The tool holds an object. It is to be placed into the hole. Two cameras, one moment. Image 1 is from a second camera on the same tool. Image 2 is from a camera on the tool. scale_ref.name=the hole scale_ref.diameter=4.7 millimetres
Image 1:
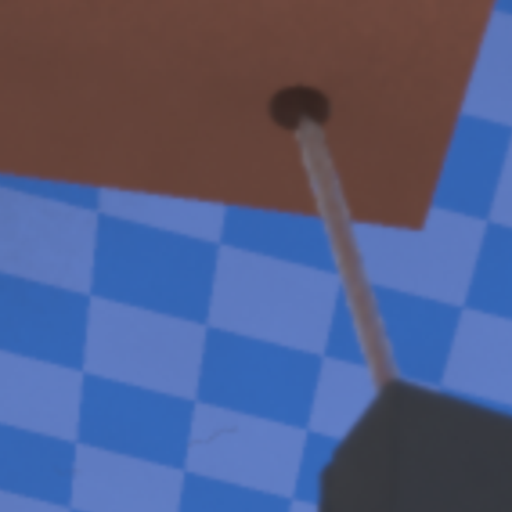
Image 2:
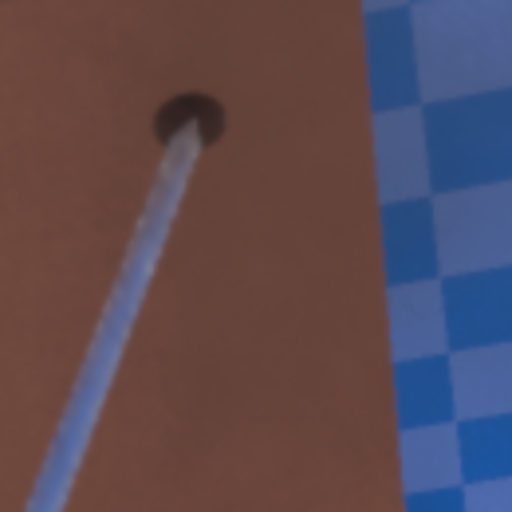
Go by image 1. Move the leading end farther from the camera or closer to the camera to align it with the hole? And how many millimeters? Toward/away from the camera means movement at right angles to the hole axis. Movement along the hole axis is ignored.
0 mm
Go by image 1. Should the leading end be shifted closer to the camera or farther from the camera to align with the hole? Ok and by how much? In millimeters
0 mm
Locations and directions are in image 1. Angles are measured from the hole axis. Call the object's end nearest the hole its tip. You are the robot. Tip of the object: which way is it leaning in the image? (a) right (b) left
b
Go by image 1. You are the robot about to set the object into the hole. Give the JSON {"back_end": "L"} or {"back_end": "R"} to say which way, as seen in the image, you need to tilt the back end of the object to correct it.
{"back_end": "L"}
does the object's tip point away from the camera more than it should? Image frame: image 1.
yes
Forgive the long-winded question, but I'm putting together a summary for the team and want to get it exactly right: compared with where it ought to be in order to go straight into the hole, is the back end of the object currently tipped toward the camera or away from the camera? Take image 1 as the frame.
Toward
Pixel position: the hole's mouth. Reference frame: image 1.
(299, 109)
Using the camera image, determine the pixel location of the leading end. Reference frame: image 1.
(303, 114)
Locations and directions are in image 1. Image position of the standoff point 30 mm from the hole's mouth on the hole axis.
(291, 430)
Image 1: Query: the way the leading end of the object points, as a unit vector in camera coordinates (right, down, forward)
[-0.17, -0.66, 0.73]
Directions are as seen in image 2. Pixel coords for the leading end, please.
(194, 119)
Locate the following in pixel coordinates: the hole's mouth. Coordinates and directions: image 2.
(189, 123)
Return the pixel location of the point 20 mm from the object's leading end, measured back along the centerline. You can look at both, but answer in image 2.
(117, 318)
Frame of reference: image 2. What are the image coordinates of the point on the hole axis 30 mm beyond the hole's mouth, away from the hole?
(223, 476)
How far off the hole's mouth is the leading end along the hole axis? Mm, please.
0 mm
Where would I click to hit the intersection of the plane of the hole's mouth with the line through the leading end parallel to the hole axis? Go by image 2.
(194, 117)
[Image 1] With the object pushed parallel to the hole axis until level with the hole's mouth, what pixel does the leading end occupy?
(303, 112)
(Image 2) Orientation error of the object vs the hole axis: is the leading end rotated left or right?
Right
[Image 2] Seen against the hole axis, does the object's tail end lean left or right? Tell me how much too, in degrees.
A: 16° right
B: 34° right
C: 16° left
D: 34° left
C
